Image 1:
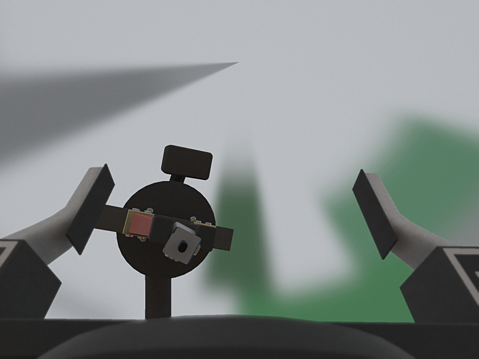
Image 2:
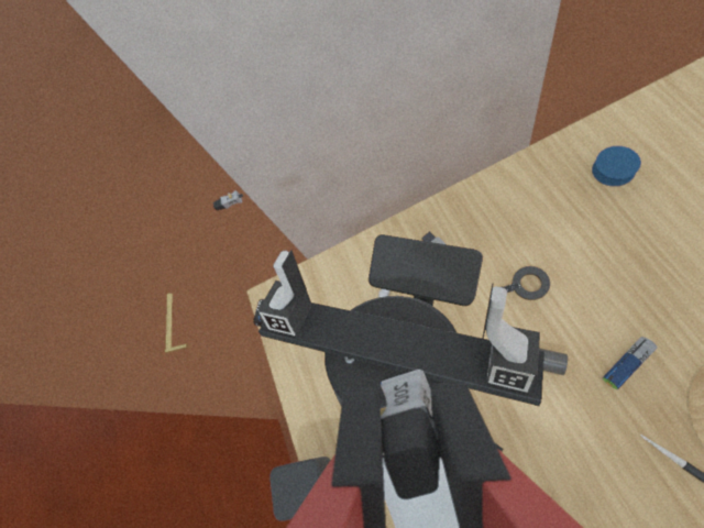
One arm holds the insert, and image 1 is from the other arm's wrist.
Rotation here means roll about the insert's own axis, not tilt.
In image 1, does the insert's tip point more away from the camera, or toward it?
toward
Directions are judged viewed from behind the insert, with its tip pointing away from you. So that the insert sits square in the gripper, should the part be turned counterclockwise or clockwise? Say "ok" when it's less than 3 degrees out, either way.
clockwise
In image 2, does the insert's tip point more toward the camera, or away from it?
away
